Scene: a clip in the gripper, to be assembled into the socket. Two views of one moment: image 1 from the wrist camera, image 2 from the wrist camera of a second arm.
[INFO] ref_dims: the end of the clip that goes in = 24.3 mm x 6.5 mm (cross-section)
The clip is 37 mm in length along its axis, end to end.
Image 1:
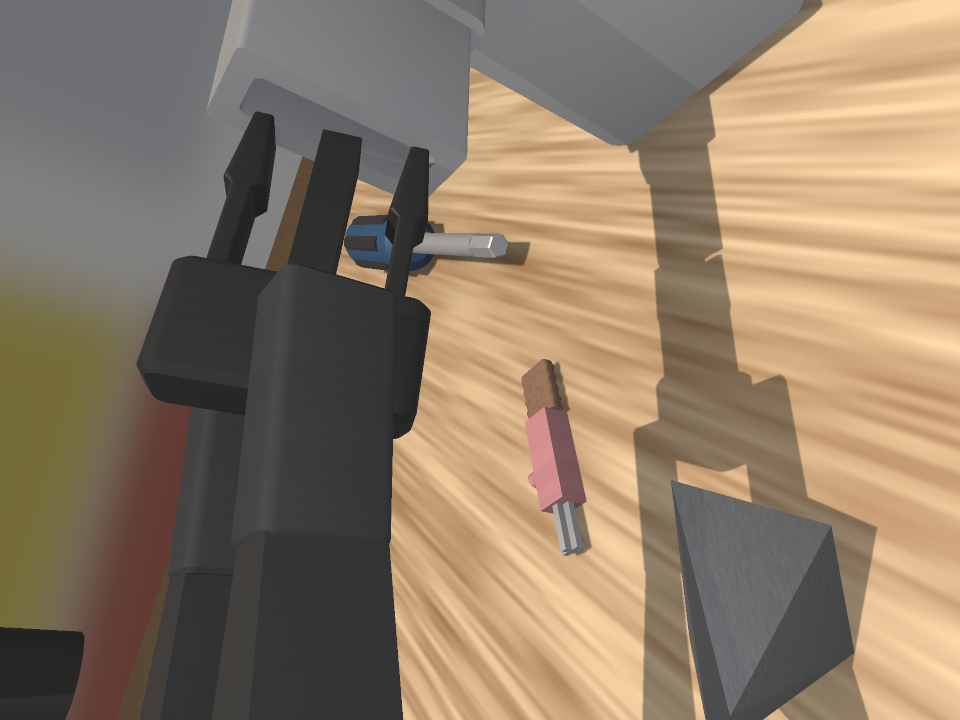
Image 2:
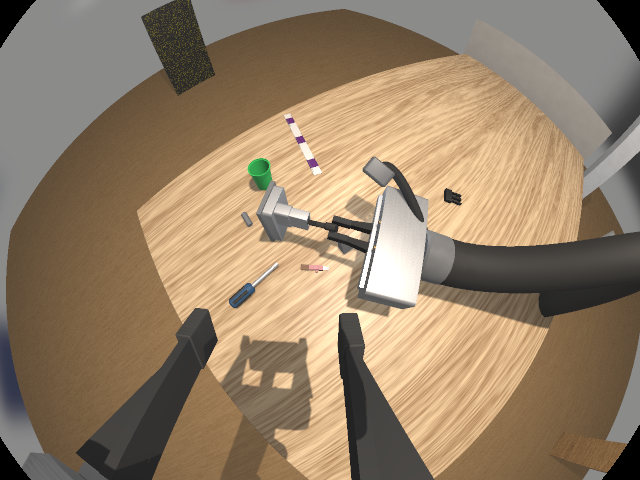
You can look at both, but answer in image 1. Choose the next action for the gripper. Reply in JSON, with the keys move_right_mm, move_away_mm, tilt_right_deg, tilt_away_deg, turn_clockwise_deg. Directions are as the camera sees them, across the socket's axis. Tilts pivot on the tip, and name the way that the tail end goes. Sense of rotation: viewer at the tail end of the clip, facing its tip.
{"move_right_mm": -0.3, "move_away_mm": -1.0, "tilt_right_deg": 5, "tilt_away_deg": 2, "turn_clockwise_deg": 23}

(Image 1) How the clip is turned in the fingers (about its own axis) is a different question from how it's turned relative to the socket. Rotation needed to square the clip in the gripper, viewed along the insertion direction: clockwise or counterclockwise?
Clockwise

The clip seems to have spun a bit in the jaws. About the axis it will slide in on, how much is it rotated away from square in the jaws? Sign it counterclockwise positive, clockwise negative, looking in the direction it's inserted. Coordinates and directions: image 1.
23°
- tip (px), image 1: (342,148)
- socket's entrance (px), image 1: (341,136)
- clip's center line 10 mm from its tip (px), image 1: (327,209)
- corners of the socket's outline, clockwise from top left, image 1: (255,75), (437,159), (412,186), (236,110)
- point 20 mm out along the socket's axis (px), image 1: (324,268)
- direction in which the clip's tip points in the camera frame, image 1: [0.09, -0.88, 0.47]
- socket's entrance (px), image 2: (308,221)
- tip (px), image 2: (309,222)
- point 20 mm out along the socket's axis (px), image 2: (323,225)
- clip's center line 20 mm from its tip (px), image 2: (324,225)
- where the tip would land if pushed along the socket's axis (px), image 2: (308,222)
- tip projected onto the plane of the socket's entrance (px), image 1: (343,141)

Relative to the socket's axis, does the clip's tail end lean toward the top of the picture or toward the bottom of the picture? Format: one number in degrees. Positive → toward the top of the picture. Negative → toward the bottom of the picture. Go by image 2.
2

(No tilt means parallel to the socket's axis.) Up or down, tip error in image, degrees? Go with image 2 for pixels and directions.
Down 2°
